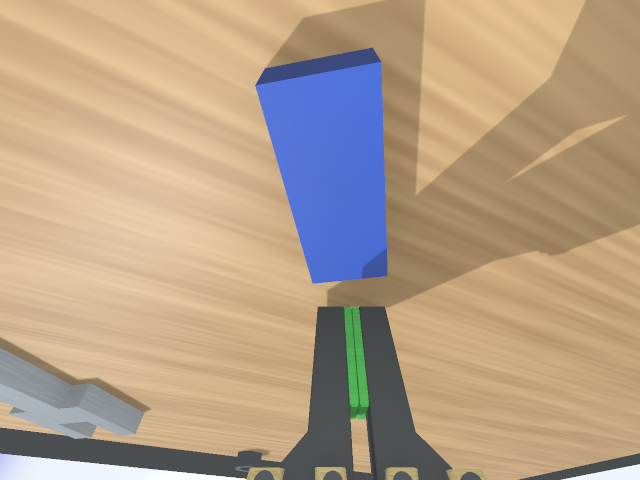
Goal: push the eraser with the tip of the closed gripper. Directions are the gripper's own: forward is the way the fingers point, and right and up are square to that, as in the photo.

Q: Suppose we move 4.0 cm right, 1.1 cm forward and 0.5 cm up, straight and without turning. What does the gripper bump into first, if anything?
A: The table

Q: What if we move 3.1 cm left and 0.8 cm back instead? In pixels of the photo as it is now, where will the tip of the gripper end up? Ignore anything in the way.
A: [260, 334]

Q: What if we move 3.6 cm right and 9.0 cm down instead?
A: [405, 408]

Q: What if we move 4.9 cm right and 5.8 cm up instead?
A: [588, 166]
